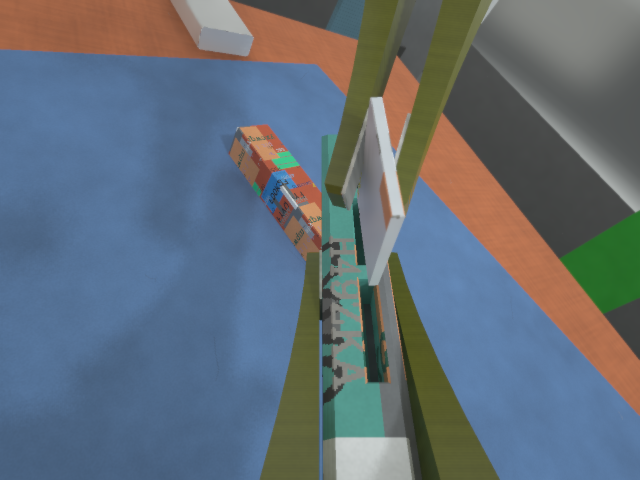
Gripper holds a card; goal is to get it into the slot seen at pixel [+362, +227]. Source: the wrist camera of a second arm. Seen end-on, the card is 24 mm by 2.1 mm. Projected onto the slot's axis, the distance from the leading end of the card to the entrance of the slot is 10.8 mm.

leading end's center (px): [366, 238]
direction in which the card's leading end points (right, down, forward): [0.02, 0.43, 0.90]
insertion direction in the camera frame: [0.00, 0.66, 0.75]
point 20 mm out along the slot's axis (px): [369, 171]
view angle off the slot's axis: 44°
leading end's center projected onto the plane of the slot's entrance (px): [362, 265]
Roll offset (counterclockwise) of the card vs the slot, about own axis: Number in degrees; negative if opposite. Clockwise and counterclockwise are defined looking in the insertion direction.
4
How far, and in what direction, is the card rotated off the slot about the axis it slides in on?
4 degrees counterclockwise
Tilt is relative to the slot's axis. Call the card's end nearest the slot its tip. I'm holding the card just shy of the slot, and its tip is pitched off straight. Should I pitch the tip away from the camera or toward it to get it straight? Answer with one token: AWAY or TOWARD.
TOWARD
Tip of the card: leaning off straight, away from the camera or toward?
Away
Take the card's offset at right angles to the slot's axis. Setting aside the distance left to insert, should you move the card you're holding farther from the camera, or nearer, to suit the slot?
Farther
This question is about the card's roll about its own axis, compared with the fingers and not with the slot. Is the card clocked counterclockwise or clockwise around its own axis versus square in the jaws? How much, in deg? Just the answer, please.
counterclockwise, 23°
